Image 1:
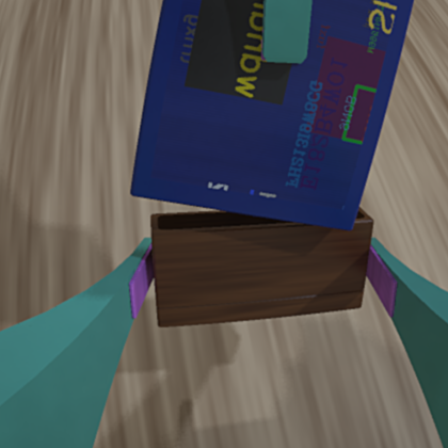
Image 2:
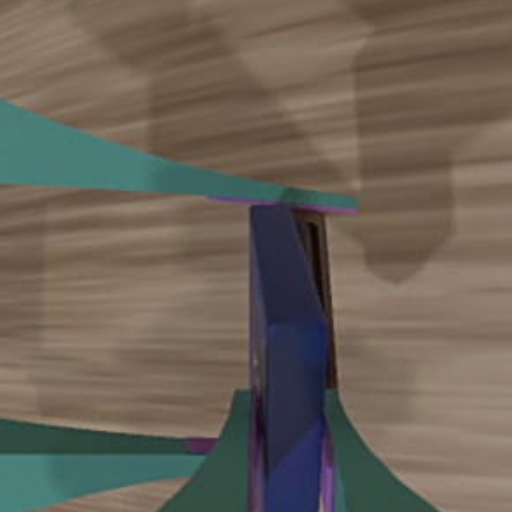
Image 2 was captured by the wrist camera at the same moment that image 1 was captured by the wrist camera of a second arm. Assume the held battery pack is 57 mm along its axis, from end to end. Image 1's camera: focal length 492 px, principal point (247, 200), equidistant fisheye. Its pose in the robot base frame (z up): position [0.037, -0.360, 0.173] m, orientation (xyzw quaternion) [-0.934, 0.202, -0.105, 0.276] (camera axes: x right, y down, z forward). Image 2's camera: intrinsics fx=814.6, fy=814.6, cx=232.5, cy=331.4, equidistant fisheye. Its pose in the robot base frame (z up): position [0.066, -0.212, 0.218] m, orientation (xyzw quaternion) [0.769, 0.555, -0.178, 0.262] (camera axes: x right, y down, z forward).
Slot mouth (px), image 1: (263, 217)
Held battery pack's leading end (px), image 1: (243, 208)
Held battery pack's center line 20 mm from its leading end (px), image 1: (262, 124)
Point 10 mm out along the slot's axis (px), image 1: (264, 179)
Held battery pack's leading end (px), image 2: (268, 325)
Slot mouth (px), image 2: (306, 345)
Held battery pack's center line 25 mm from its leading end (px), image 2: (277, 382)
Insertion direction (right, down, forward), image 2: [-0.01, -0.23, 0.97]
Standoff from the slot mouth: 5.9 mm
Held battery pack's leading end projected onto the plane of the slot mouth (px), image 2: (267, 319)
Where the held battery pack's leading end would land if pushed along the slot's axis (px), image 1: (243, 231)
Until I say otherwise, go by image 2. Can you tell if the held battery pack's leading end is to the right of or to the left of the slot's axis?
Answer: Left
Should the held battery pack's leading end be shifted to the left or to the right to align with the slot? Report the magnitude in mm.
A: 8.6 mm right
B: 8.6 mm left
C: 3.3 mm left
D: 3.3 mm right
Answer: A
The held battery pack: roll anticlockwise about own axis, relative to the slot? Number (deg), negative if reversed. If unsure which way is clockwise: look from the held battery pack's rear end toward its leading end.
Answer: -5.0
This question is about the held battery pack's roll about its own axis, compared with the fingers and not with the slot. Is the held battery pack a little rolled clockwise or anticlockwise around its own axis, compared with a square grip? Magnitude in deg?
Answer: Clockwise, 0.4°
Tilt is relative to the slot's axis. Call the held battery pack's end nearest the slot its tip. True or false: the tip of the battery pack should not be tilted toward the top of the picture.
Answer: True
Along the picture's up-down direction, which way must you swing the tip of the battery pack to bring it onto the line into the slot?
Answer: Downward
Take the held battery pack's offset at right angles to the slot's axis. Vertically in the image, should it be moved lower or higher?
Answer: Lower
